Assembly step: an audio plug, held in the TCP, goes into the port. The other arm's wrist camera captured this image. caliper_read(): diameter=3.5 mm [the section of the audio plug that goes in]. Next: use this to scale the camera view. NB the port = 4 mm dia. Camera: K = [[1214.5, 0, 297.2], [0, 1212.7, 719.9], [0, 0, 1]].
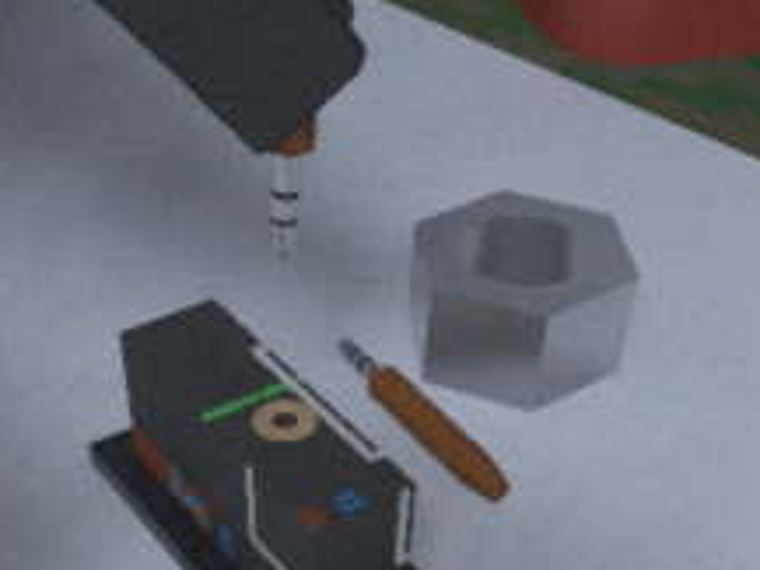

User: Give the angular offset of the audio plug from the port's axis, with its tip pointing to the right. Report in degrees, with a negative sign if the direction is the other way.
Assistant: -3
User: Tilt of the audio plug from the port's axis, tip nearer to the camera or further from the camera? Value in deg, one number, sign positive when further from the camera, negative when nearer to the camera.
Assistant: -4
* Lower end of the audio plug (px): (282, 252)
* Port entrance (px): (285, 420)
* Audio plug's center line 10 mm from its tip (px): (286, 177)
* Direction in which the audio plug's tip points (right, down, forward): [-0.05, 0.67, 0.74]
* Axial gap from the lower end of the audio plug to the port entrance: 2.74 cm
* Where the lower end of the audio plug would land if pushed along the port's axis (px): (285, 420)
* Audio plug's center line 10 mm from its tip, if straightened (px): (281, 179)
